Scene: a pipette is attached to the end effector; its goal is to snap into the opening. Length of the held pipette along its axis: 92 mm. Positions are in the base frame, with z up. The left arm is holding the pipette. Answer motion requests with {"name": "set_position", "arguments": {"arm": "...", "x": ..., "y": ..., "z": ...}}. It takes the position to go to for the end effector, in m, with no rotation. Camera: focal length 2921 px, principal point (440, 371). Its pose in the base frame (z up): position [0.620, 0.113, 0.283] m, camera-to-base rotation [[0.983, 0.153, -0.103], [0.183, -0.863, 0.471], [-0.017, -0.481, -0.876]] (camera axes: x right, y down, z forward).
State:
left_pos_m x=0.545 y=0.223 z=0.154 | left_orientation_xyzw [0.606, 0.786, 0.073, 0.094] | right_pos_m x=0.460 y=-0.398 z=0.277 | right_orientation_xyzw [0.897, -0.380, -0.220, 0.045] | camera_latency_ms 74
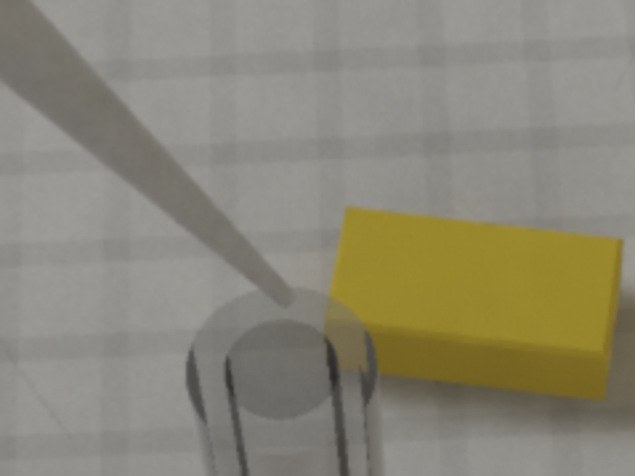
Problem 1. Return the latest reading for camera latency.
74 ms
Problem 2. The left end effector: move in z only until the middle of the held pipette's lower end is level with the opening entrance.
{"name": "set_position", "arguments": {"arm": "left", "x": 0.545, "y": 0.223, "z": 0.148}}
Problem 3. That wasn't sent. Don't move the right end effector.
{"name": "set_position", "arguments": {"arm": "right", "x": 0.460, "y": -0.398, "z": 0.277}}
